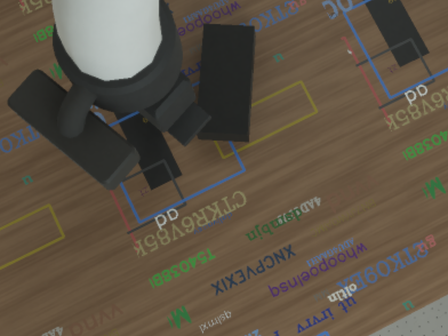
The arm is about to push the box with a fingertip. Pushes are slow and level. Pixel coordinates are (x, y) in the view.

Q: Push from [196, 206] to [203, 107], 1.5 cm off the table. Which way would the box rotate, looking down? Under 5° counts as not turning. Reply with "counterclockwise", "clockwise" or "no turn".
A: clockwise
